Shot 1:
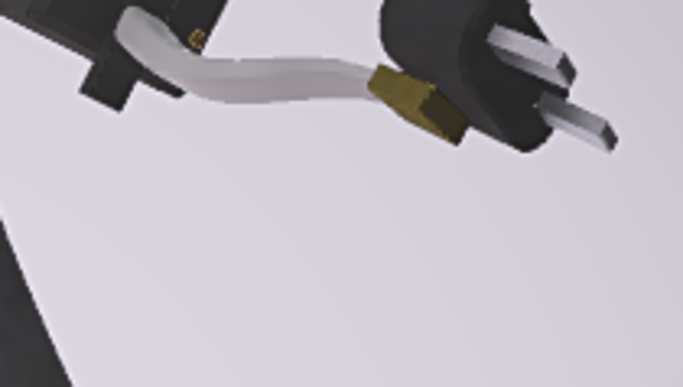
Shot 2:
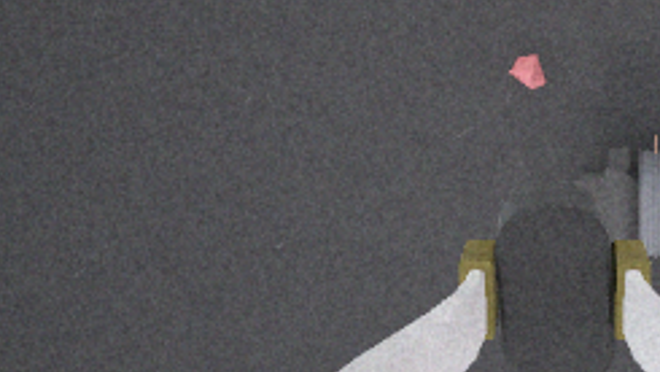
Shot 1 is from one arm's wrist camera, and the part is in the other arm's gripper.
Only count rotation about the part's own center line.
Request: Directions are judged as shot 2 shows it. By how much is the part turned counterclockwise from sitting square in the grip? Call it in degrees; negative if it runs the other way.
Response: 3.9
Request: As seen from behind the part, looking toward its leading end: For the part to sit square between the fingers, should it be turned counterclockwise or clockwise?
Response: Clockwise
